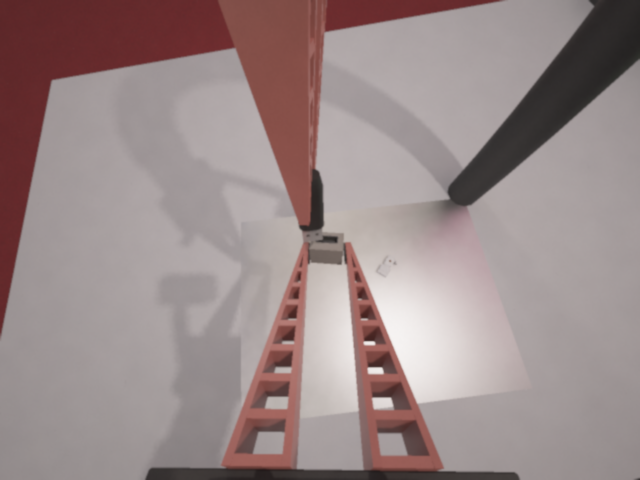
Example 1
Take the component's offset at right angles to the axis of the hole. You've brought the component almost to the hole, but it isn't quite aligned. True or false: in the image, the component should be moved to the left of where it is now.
False

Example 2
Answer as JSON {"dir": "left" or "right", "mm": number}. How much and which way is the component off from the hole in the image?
{"dir": "left", "mm": 9}

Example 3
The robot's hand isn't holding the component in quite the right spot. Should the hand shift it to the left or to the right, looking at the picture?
It should shift it to the right.

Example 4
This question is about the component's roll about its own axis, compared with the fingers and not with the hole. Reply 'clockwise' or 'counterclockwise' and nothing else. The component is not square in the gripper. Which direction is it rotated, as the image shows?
counterclockwise

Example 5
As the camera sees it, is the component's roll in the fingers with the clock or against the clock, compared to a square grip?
against the clock

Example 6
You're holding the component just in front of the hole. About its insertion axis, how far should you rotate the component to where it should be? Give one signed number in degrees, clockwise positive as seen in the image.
+15°

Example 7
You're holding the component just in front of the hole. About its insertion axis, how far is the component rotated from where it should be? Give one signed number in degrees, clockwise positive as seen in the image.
-15°
